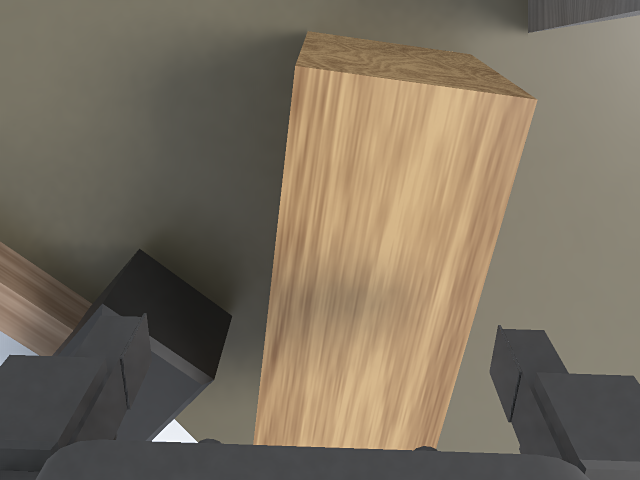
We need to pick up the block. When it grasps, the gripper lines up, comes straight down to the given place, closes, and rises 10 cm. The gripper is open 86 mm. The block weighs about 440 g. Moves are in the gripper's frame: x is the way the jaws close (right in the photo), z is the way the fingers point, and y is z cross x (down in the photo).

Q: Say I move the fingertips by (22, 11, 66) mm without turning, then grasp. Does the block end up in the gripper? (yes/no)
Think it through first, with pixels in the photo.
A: Open fingertips: (264, 258) and (503, 266)
Their height above the table: 46 mm
Way in: clear.
The fingers overlap it by 35 mm from their tips.
Width at the pads: 64 mm
Once gripped, the pads press on it about 5° from head-on.
Weight: about 440 g
Center of mass: (363, 259), 2 mm horizontally from the middle of where it's gripped
The pads can hold that.
Answer: yes

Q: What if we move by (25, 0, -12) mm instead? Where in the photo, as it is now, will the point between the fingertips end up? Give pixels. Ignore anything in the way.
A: (428, 376)

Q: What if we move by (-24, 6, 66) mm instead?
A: (256, 246)
